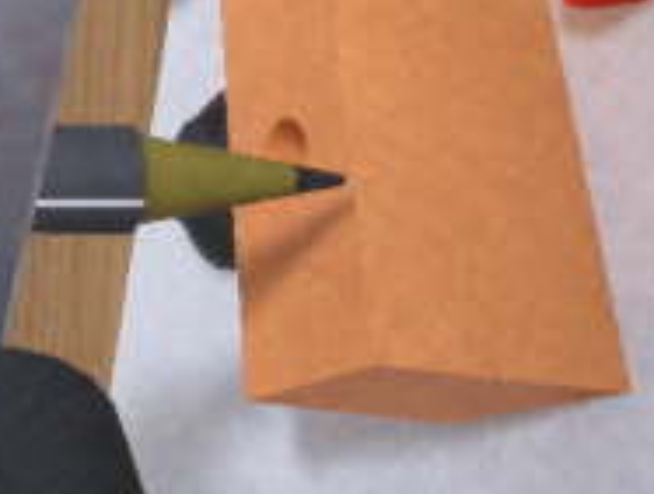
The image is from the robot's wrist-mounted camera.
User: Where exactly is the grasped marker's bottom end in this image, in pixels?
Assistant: [343, 180]
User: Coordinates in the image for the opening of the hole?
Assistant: [281, 166]
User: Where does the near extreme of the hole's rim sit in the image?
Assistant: [306, 168]
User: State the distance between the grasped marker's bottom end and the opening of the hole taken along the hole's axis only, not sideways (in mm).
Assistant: 5
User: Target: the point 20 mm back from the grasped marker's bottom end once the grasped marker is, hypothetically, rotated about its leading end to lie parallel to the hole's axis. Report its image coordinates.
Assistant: [213, 167]
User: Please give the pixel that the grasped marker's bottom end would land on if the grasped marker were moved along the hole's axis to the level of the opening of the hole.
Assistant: [378, 183]
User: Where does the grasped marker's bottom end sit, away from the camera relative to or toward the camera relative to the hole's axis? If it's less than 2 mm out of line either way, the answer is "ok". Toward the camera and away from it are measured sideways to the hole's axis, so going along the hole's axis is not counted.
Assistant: Toward
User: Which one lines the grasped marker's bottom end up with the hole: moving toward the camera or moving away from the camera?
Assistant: Away
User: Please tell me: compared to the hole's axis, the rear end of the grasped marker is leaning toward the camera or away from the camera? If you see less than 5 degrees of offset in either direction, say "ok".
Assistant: ok
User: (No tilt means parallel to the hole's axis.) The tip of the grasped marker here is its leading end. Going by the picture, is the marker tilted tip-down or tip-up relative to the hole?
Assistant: tip-up
